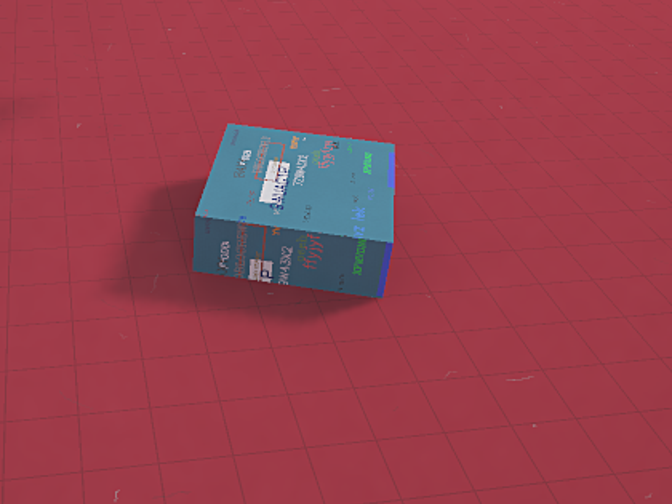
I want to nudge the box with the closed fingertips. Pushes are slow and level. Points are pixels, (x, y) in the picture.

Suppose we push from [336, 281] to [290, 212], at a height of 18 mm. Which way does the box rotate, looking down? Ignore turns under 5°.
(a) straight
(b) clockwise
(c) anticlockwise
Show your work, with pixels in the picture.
In the picture, it goes mostly up.
The center of mass is at [299, 204]. Projected to the push's height, it's at [301, 188].
The push's line passes left of the center of mass.
Pushing up, left of the center of mass, turns it clockwise.
Answer: b
